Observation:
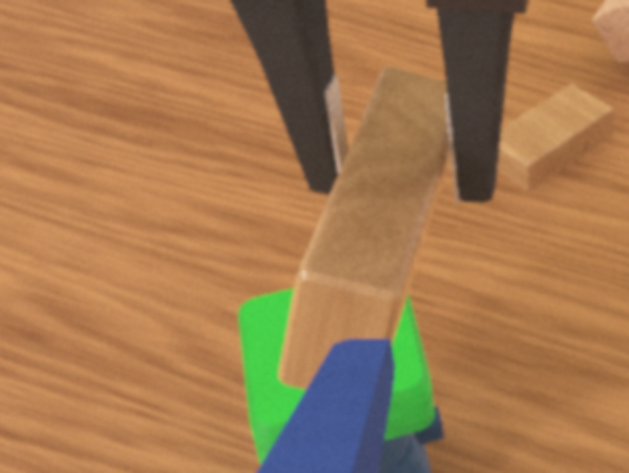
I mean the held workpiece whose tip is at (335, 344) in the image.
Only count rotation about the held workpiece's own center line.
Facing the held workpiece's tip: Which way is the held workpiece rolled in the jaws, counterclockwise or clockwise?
Clockwise
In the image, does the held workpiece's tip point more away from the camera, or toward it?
Toward
